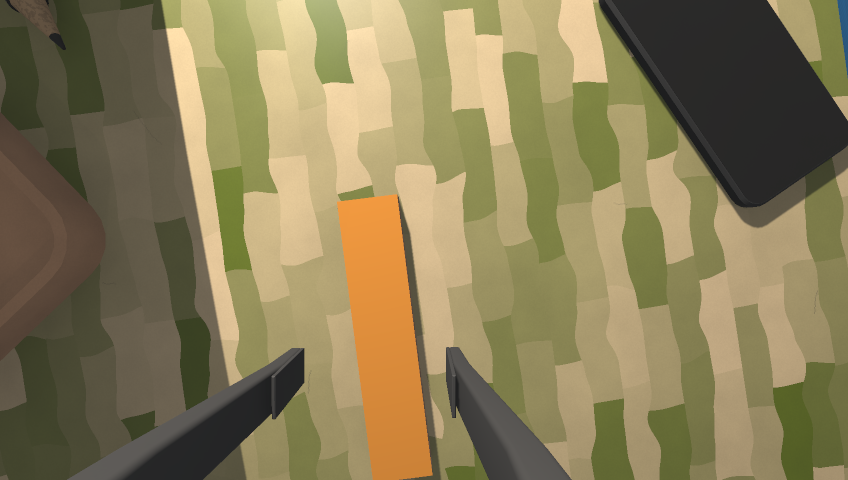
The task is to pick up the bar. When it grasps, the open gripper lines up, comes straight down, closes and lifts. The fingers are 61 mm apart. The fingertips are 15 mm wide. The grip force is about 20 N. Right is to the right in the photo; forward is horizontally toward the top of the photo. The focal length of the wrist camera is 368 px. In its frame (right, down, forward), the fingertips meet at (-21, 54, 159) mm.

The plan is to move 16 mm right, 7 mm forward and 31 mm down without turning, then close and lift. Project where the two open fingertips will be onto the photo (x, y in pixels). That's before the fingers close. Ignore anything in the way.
(354, 329) and (472, 328)

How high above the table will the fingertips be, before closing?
16 mm

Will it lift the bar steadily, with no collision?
No.

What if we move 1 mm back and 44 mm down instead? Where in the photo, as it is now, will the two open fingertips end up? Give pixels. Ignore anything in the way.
(330, 337) and (440, 337)

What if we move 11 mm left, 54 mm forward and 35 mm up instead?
(236, 240) and (419, 239)
